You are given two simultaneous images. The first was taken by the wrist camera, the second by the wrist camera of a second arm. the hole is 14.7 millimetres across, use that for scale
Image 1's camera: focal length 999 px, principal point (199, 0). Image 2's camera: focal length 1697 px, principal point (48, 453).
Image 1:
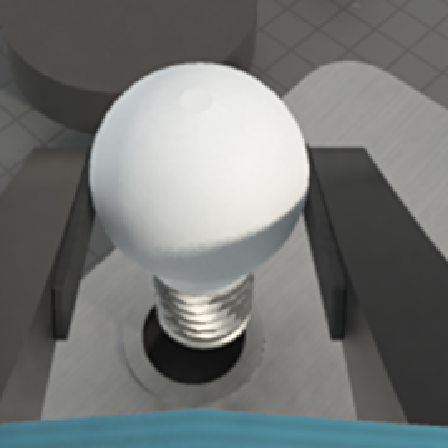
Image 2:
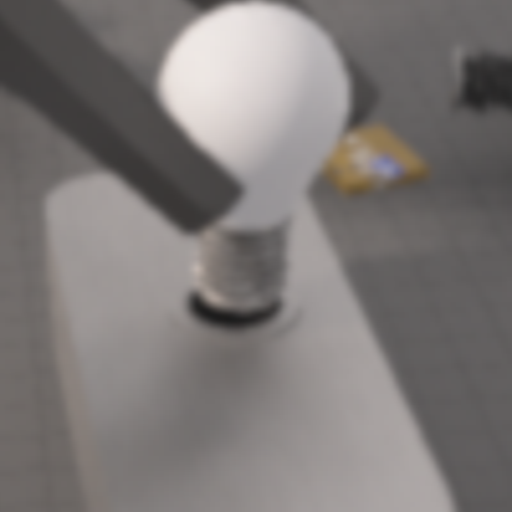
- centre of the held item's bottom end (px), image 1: (204, 304)
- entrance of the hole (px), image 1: (193, 334)
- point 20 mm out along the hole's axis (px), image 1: (193, 260)
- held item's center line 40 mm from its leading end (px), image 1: (197, 117)
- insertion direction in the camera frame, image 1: [0.00, 0.71, 0.71]
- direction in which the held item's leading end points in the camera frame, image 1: [0.02, 0.73, 0.68]
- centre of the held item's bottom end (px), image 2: (240, 286)
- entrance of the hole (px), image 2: (234, 302)
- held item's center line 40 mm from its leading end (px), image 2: (257, 32)
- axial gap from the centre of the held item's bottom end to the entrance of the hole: 5 mm
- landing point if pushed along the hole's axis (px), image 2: (240, 311)
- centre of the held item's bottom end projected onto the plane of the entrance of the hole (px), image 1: (204, 320)

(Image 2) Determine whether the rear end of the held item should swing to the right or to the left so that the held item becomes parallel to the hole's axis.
left

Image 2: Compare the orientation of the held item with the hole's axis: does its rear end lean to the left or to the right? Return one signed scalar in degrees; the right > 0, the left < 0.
3

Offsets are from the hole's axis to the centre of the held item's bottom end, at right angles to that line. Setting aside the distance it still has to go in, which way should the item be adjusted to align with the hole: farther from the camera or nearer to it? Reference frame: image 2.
Farther

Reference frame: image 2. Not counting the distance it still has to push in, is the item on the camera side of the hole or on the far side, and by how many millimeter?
On the camera side, 2 mm.
